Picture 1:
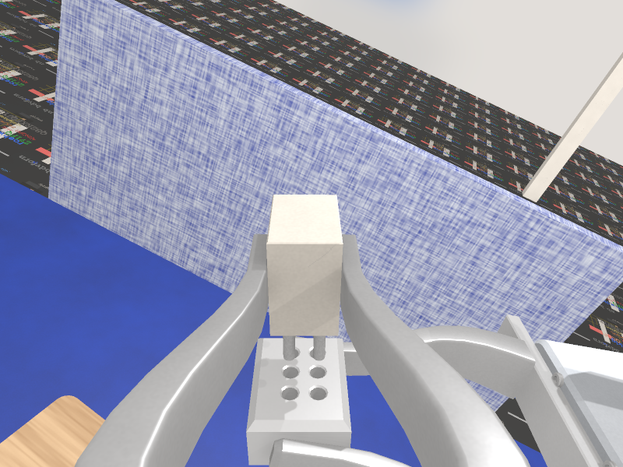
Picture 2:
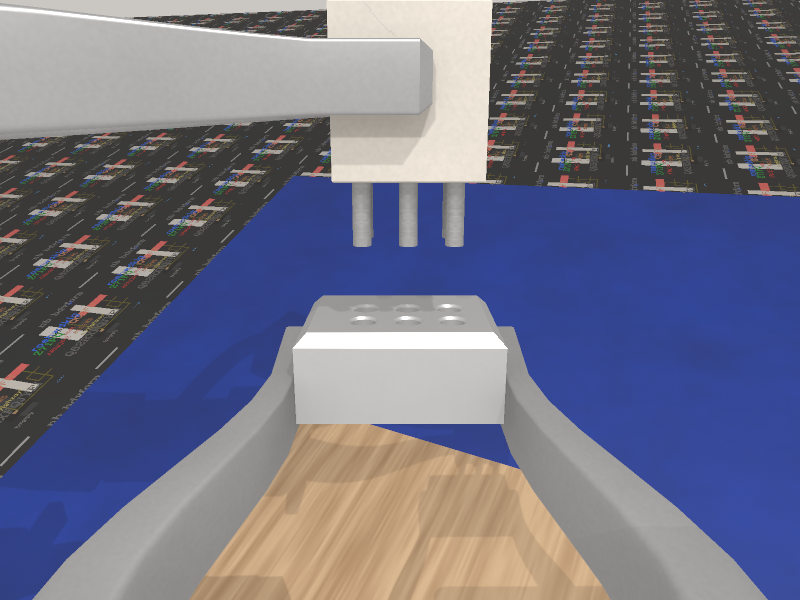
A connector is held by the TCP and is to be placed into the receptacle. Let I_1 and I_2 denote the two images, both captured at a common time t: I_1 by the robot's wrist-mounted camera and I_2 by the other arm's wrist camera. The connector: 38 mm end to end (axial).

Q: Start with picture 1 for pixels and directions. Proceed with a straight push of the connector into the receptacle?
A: Yes. It's lined up and straight, so push it straight in.
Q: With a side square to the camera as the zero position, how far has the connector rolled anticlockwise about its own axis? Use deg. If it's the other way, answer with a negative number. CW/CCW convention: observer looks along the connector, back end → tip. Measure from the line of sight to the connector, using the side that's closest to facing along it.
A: 0
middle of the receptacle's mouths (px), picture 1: (304, 371)
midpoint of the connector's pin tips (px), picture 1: (304, 336)
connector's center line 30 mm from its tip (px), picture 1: (304, 245)
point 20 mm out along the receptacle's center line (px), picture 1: (304, 319)
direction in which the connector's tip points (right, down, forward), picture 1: [-0.01, 0.87, 0.50]
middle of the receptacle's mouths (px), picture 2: (407, 314)
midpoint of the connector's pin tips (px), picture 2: (407, 241)
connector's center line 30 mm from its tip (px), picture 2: (408, 63)
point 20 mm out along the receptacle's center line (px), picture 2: (408, 206)
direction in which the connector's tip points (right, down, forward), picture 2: [0.00, 0.96, 0.27]
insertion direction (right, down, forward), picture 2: [0.00, 0.96, 0.27]
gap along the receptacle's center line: 13.8 mm
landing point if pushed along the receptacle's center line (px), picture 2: (407, 314)
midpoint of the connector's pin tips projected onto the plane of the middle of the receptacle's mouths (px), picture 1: (304, 371)
